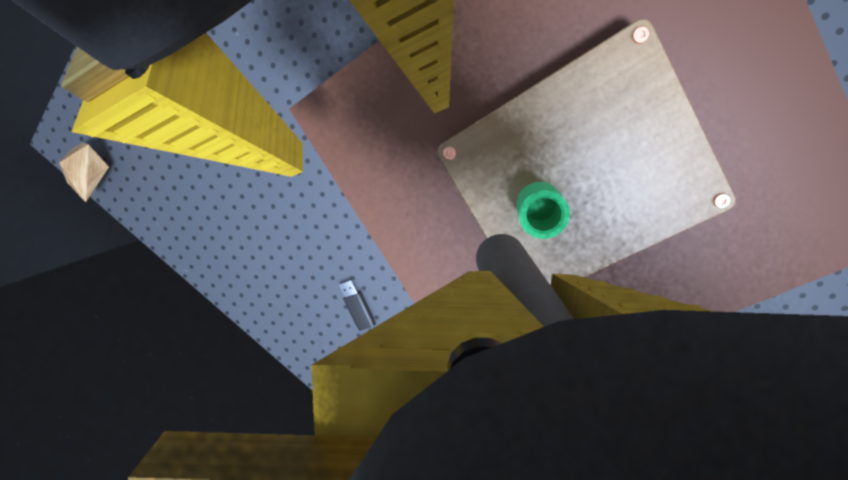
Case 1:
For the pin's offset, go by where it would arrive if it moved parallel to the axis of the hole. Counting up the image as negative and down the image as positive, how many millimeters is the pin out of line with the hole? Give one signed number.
-1.3 mm

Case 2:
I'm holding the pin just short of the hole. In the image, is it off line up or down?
up

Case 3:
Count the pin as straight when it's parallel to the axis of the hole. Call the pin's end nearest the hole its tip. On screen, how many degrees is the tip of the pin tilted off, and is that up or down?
2°, up

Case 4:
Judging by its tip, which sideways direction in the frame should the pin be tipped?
Right

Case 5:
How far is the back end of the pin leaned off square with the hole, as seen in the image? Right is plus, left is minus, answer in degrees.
10°

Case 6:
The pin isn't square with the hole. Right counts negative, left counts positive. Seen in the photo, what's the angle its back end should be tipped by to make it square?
10°

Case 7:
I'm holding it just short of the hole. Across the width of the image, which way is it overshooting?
To the left.

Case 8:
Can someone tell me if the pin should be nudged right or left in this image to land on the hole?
It should be nudged right.
